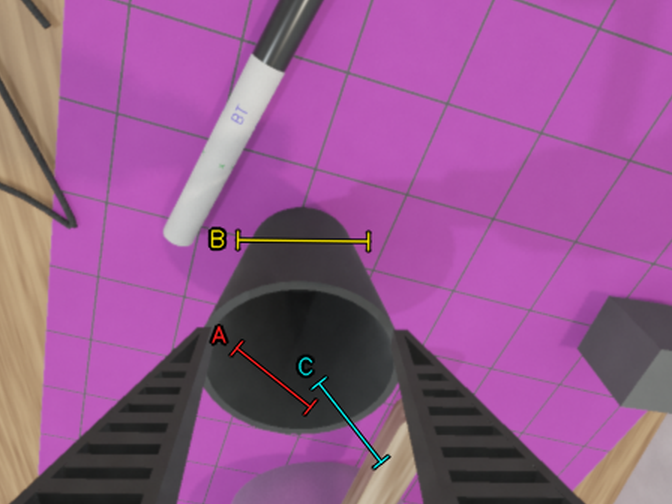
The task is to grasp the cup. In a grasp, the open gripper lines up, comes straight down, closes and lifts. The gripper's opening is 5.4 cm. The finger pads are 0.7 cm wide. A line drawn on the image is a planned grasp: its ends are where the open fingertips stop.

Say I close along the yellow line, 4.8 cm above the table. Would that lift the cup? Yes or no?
No
